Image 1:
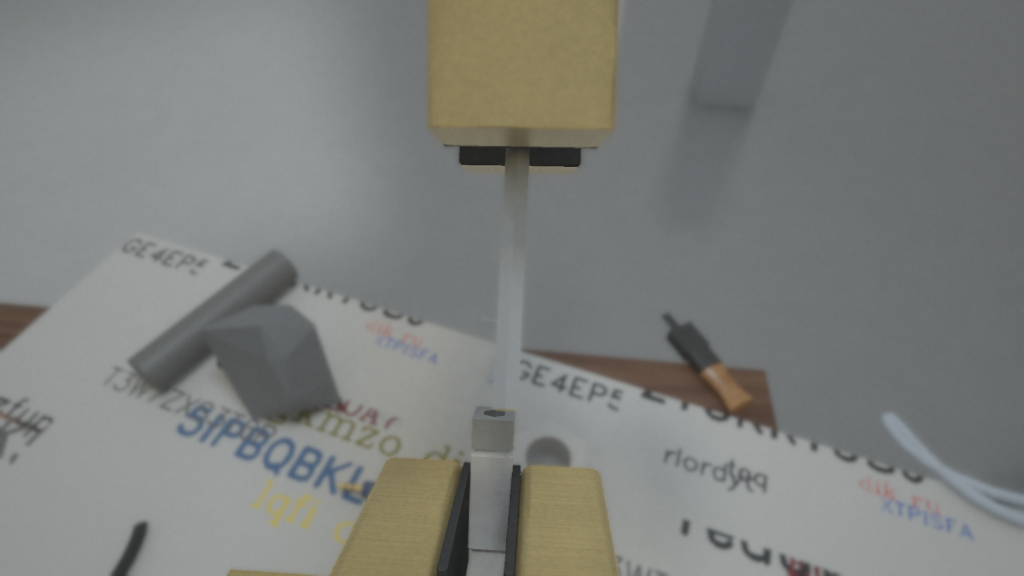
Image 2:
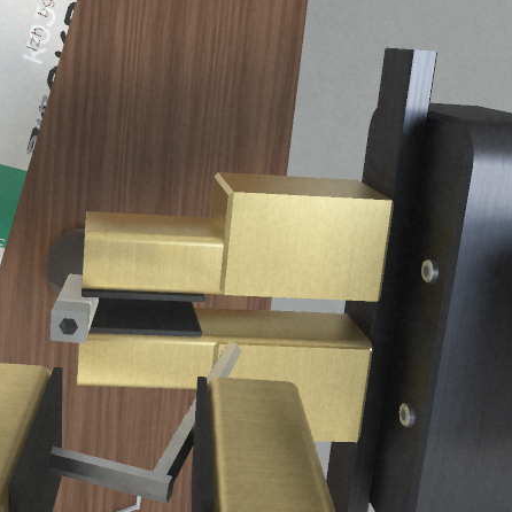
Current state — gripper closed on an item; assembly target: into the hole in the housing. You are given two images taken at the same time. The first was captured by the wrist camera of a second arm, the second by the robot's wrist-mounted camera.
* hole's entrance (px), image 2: (68, 326)
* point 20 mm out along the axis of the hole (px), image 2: (51, 370)
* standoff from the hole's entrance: 11 mm
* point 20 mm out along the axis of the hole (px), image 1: (498, 299)

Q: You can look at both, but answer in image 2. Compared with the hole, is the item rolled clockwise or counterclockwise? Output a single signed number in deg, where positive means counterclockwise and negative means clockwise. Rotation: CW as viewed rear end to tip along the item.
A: +2
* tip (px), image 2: (232, 349)
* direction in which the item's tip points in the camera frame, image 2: [0.34, -0.17, 0.92]
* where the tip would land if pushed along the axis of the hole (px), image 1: (501, 501)
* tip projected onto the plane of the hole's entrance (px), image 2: (229, 326)
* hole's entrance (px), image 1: (494, 413)
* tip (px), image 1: (505, 410)

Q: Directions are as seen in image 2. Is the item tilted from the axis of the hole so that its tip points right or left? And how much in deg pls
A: right, 16°

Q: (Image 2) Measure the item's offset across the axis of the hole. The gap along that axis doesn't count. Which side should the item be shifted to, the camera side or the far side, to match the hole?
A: The far side, 5 mm.
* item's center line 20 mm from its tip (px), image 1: (513, 244)

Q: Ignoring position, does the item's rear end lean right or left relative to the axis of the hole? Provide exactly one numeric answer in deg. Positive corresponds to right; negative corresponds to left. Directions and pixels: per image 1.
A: +1
